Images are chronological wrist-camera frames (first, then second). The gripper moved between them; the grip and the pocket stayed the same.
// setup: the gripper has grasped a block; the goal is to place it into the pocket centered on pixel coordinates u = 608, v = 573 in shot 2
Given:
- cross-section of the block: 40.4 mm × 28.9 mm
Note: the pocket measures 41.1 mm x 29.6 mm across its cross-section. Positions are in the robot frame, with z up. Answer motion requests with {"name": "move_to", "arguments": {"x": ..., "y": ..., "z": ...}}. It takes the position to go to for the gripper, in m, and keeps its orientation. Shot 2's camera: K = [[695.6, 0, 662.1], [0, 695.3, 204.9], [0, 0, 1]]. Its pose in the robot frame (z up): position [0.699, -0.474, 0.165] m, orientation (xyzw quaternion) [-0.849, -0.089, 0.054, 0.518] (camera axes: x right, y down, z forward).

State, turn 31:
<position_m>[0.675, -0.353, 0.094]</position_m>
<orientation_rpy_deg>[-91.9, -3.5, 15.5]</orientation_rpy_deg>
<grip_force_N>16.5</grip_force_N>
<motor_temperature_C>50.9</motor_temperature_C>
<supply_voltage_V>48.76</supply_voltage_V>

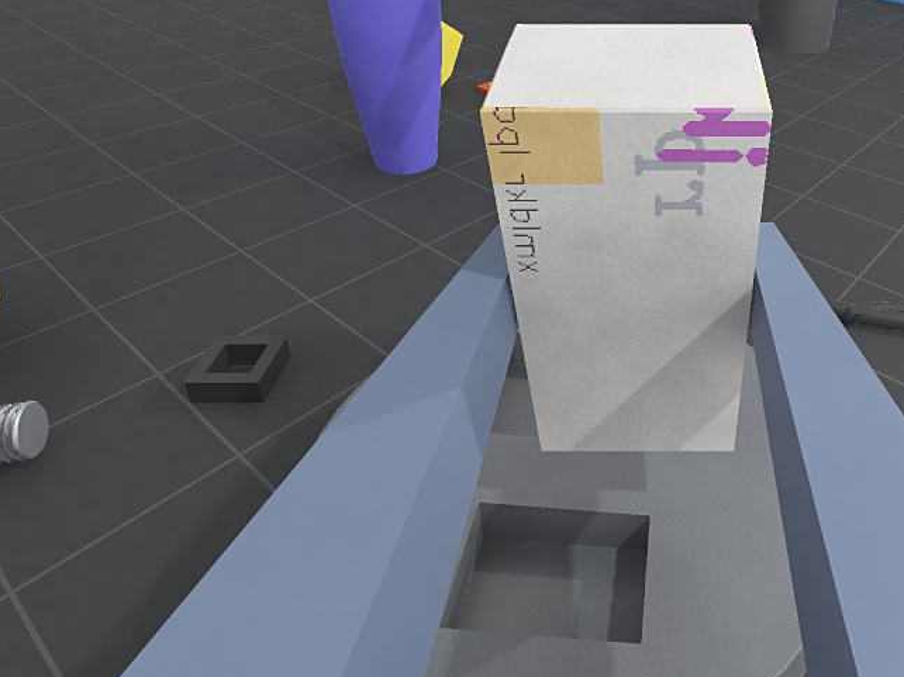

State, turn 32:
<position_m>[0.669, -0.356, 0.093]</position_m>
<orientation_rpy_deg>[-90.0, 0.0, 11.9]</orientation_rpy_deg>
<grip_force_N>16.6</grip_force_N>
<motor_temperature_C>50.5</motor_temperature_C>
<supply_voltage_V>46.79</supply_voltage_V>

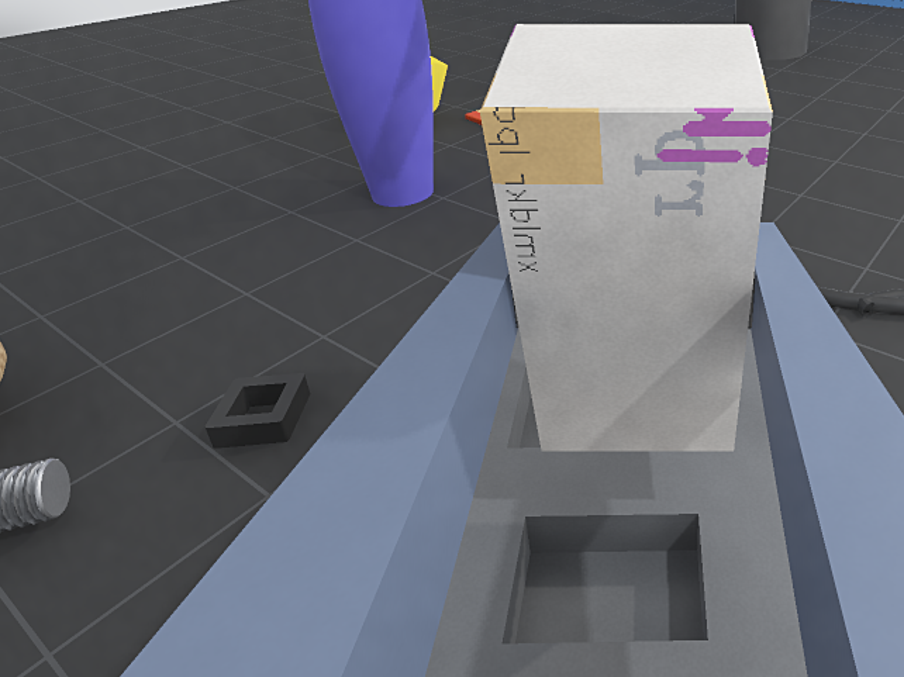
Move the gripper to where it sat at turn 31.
{"name": "move_to", "arguments": {"x": 0.675, "y": -0.353, "z": 0.094}}
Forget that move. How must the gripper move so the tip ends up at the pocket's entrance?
{"name": "move_to", "arguments": {"x": 0.667, "y": -0.379, "z": 0.063}}
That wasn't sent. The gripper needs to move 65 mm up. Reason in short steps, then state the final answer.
Now at [0.669, -0.356, 0.093]
Move by [0.000, 0.000, 0.065]
x: 0.669 + 0.000 = 0.669
y: -0.356 + 0.000 = -0.356
z: 0.093 + 0.065 = 0.158
Answer: {"name": "move_to", "arguments": {"x": 0.669, "y": -0.356, "z": 0.158}}
